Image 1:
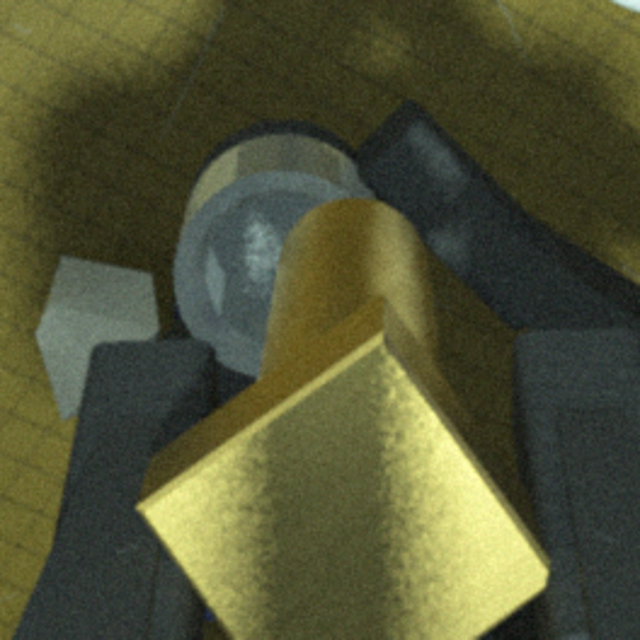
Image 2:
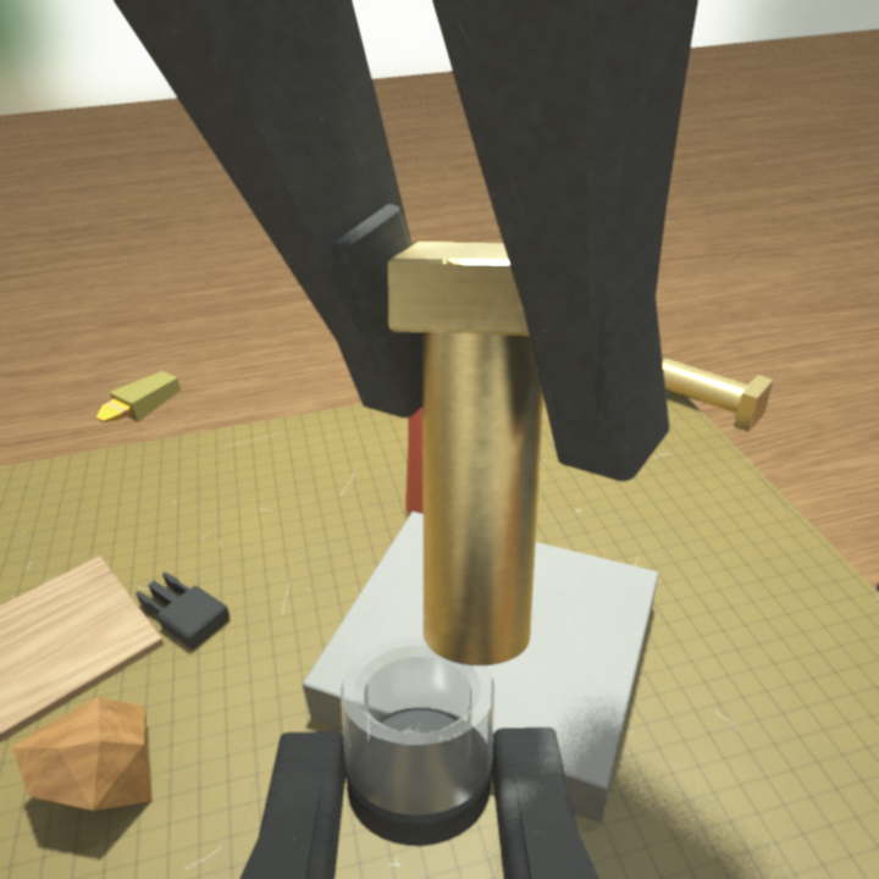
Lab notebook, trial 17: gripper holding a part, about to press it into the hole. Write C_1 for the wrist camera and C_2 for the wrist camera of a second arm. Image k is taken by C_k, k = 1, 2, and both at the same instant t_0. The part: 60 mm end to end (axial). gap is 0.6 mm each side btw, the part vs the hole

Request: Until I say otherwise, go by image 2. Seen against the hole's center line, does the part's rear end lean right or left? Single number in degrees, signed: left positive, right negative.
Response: 0

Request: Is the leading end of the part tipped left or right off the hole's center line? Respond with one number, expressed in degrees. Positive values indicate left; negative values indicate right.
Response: 0

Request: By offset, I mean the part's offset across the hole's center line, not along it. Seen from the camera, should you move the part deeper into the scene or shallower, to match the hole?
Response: Deeper

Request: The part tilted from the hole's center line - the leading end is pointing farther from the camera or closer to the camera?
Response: closer

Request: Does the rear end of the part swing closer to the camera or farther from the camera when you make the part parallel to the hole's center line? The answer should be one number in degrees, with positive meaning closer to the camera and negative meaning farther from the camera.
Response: 4
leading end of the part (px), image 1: [353, 273]
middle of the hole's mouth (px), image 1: [280, 275]
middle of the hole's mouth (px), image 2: [417, 685]
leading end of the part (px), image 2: [476, 633]
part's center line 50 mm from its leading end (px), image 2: [485, 323]
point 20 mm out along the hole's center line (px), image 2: [416, 586]
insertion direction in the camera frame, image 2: [0.00, 0.92, 0.40]
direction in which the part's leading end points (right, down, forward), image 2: [-0.01, 0.94, 0.34]
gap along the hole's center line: 12 mm
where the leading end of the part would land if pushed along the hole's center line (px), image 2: [475, 694]
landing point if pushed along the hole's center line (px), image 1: [349, 233]
